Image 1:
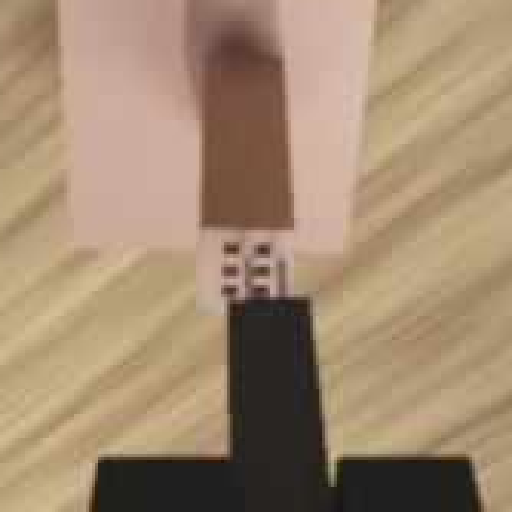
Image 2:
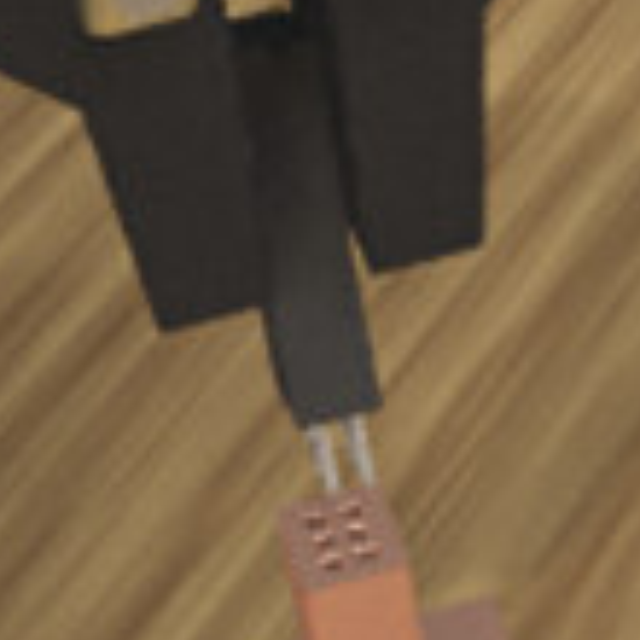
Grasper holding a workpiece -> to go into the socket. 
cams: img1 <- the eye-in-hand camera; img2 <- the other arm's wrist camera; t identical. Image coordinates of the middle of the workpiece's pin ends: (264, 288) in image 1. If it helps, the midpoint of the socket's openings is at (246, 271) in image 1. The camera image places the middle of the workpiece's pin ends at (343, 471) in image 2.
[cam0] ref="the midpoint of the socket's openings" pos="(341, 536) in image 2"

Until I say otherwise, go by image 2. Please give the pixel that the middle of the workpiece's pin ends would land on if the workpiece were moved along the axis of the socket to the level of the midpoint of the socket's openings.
(350, 510)

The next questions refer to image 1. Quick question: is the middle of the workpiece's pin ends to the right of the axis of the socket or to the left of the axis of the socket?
right

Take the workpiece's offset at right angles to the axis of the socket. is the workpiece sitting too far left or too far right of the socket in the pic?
too far right

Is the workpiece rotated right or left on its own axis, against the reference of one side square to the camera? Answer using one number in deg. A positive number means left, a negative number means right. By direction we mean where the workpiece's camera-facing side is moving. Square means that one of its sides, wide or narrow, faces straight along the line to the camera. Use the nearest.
-3.7

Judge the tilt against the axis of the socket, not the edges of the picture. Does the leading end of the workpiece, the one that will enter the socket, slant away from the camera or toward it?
away

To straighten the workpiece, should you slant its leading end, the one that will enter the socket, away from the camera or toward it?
toward

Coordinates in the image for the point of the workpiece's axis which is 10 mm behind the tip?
(270, 387)

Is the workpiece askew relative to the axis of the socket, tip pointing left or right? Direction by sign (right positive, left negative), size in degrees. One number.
-1.1

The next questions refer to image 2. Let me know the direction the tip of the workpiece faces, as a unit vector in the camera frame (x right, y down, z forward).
[0.14, 0.94, 0.32]

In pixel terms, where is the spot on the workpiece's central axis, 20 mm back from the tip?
(291, 211)

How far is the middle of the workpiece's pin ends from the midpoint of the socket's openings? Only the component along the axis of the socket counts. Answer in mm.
3.6 mm

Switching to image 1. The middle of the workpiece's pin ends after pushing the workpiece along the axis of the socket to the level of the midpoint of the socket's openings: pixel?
(262, 250)

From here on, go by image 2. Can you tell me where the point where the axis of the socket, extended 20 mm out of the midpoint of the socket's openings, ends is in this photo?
(298, 306)

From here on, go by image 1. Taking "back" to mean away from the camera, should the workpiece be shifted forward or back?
back

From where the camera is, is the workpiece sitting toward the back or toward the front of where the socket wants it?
front

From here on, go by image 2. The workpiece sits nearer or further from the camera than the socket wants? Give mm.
Further, 2.7 mm.

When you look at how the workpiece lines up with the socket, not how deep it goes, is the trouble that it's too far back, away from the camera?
Yes

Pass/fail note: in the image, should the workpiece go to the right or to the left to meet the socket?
To the left

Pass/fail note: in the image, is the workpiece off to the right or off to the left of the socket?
Off to the right
